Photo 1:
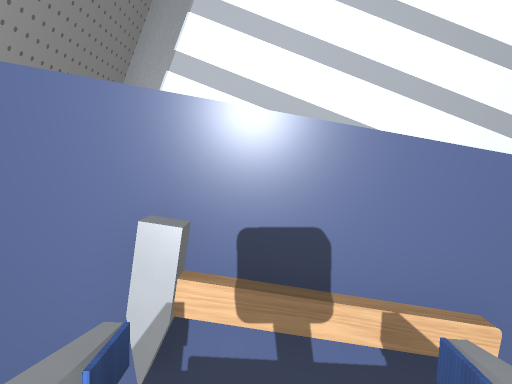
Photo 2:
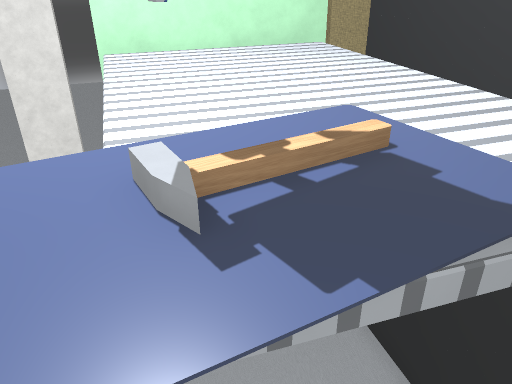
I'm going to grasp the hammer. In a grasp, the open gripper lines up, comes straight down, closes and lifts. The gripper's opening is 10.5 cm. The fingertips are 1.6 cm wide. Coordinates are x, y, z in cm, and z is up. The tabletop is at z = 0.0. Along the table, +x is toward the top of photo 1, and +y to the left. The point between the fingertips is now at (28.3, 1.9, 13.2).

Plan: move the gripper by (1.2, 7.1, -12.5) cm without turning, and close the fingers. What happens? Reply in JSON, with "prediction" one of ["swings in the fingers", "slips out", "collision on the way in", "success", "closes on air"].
{"prediction": "success"}

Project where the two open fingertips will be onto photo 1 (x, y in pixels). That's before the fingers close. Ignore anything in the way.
(86, 238) and (245, 245)

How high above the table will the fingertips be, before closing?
0.7 cm
